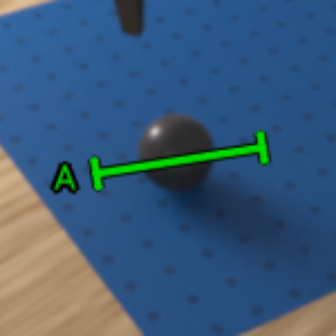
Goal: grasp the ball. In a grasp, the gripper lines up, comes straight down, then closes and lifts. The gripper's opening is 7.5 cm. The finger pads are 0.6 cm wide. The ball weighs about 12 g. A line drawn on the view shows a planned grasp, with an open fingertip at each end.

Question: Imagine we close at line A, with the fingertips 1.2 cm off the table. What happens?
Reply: It's held firmly, and lifts cleanly.
